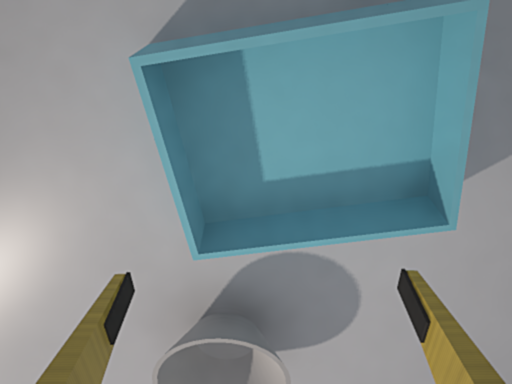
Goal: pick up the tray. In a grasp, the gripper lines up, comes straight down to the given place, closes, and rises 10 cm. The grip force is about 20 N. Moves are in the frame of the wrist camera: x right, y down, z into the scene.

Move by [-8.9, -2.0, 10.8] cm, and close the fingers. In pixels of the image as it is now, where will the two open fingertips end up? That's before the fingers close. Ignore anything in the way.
[41, 202] and [172, 200]

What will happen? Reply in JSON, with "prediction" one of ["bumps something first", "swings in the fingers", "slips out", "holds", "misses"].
{"prediction": "misses"}
